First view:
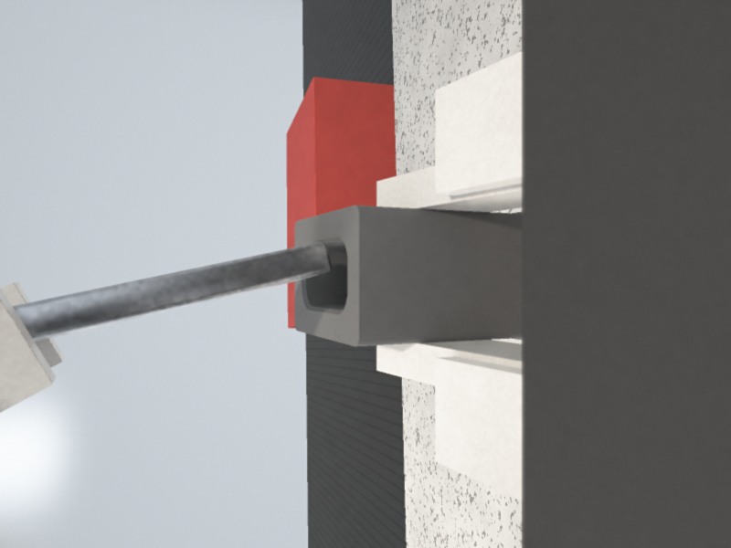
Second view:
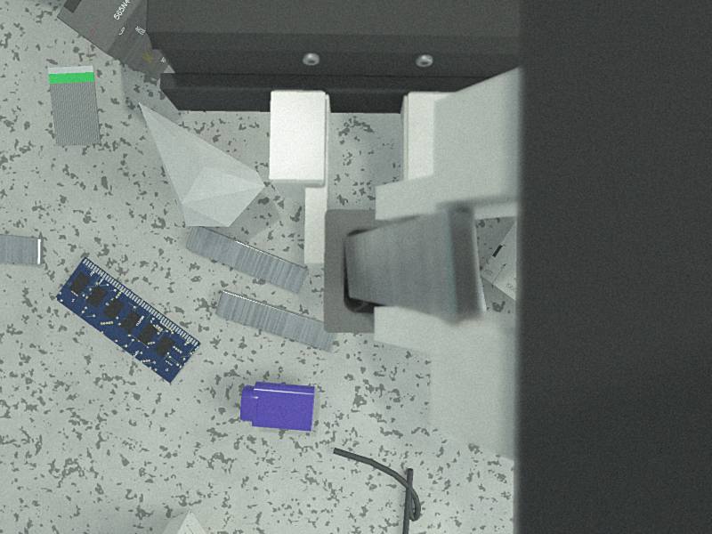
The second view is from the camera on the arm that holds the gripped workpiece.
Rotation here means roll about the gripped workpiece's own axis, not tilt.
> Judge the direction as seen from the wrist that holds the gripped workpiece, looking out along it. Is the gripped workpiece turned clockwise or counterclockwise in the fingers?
Counterclockwise
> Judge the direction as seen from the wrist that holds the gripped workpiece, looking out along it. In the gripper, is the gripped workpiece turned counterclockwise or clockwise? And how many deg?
Counterclockwise, 6°
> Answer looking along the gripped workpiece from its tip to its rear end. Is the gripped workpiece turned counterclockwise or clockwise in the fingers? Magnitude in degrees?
Clockwise, 6°
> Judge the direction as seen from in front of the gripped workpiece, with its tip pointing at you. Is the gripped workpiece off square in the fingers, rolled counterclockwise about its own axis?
No
